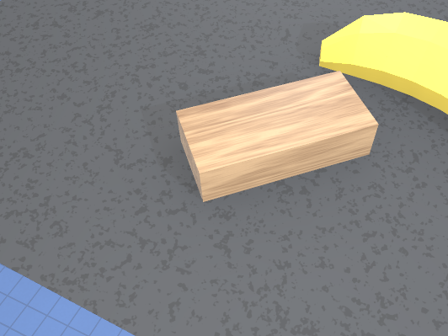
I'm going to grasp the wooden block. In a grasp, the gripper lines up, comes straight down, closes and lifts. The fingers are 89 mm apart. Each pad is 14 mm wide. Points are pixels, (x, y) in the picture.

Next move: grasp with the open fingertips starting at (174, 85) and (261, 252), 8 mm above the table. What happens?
It's held firmly, and lifts cleanly.
